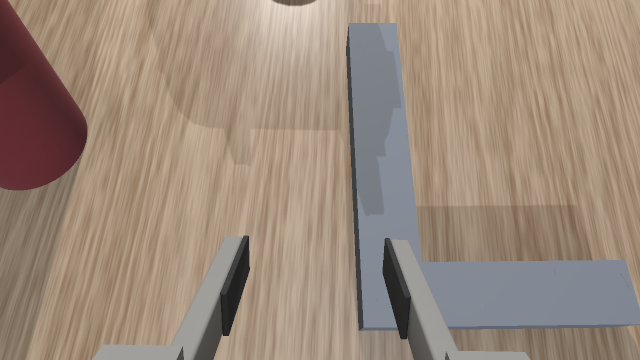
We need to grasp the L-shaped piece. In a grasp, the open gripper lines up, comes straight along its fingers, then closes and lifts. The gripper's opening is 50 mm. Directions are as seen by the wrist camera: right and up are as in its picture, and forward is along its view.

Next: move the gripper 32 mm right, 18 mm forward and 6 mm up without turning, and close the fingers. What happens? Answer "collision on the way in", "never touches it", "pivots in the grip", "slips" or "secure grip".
never touches it

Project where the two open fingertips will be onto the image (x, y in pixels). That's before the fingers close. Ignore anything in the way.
(332, 230) and (452, 232)
